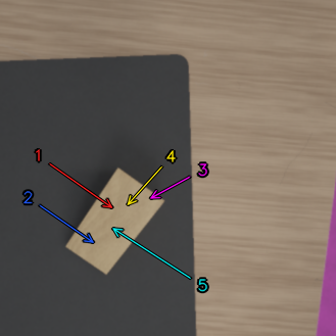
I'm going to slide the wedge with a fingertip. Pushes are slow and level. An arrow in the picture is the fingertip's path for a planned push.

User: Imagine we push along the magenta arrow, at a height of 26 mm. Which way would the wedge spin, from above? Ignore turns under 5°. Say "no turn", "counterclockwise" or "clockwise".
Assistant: no turn
